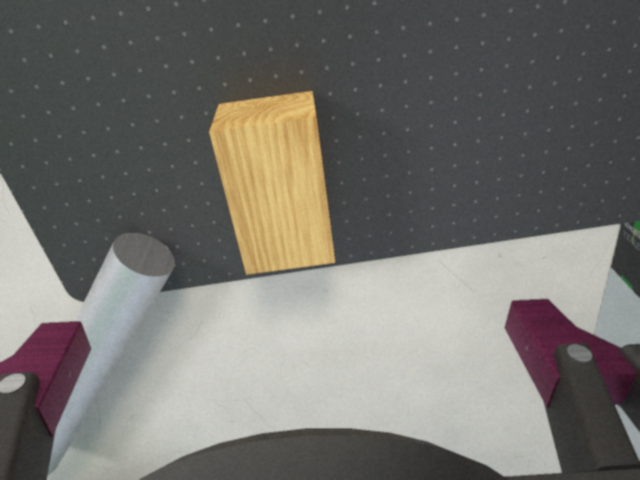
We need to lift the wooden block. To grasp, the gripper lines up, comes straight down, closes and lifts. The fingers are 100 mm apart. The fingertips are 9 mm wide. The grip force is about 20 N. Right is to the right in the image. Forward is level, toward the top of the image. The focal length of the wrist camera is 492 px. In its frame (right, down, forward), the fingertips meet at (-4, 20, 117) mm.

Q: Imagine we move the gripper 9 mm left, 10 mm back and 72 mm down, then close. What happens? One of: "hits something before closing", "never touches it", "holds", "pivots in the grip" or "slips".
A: never touches it

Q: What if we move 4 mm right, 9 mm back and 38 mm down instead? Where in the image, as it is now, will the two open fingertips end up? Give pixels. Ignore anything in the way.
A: (149, 268) and (468, 254)

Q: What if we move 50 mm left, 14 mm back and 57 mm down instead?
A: (5, 253) and (298, 241)

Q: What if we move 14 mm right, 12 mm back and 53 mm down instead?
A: (190, 246) and (481, 234)
